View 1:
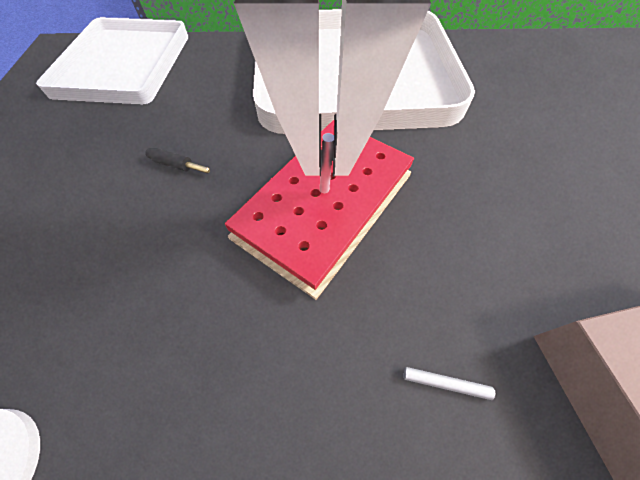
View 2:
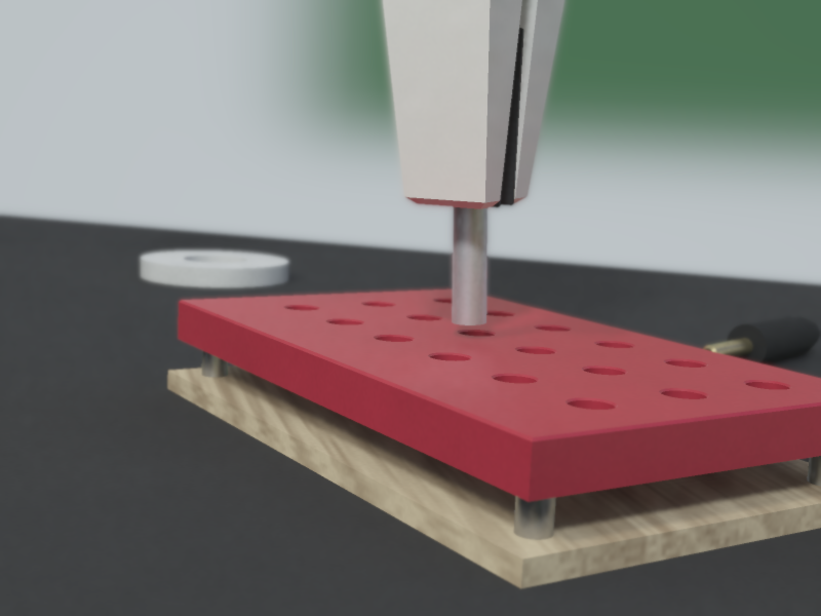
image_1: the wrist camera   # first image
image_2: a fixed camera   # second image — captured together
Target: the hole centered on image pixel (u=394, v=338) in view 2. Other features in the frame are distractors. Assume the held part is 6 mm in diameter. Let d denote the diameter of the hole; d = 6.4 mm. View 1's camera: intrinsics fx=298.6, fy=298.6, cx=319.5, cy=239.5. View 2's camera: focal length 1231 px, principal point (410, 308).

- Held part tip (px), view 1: (324, 189)
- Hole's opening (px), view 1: (338, 205)
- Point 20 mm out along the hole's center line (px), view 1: (340, 183)
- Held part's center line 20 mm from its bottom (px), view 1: (326, 167)
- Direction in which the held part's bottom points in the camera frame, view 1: [-0.04, 0.47, 0.88]
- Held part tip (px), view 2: (469, 322)
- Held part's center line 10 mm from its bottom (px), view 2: (469, 264)
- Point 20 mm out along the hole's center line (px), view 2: (399, 219)
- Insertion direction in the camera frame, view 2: [-0.05, 0.99, 0.15]
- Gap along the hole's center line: 2.7 mm
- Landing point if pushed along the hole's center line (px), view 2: (468, 337)
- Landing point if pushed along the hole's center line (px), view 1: (324, 192)

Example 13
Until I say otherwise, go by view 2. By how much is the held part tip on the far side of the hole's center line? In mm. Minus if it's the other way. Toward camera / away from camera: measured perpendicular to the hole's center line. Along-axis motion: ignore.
4.1

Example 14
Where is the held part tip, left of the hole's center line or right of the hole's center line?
Right

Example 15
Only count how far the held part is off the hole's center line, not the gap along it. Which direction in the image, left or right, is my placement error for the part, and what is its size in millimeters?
Right, 12.6 mm

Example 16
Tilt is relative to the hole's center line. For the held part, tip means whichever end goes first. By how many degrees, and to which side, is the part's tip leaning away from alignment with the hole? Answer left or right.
2 degrees, right

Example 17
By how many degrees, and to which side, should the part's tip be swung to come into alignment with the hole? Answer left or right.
2 degrees, left

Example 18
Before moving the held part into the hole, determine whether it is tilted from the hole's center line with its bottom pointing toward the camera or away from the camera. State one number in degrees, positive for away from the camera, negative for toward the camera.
1

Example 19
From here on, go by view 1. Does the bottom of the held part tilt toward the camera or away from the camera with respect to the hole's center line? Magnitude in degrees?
2 degrees away
